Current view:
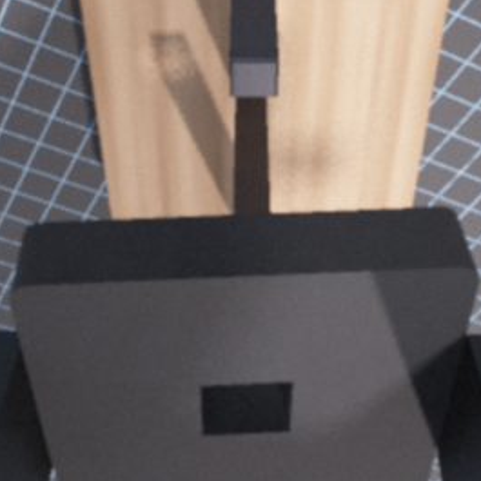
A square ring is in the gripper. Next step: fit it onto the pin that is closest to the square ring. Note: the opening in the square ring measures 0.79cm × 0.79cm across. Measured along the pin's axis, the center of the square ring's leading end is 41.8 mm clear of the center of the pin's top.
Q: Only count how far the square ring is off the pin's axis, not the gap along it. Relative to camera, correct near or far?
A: Far
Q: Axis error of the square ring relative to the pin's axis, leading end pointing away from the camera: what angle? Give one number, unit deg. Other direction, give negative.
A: 1
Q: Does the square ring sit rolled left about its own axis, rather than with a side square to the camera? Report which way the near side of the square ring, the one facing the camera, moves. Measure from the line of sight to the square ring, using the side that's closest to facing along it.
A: no
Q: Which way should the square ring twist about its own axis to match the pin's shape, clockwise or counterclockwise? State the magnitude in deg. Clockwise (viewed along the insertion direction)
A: 0 degrees
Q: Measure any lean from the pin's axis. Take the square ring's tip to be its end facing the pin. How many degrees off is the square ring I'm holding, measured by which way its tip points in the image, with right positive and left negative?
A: -3°
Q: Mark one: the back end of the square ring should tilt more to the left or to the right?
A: left
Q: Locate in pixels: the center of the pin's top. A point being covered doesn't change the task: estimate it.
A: (254, 80)
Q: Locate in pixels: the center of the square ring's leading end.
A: (242, 343)
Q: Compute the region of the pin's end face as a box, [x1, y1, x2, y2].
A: [232, 63, 275, 96]
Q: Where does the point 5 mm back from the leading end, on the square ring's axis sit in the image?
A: (245, 393)
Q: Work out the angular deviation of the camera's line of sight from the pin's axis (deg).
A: 39
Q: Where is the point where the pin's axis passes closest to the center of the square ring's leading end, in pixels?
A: (257, 359)
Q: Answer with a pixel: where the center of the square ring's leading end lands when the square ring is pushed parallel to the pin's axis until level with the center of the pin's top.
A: (243, 66)
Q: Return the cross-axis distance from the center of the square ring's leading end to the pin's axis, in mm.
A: 2.9
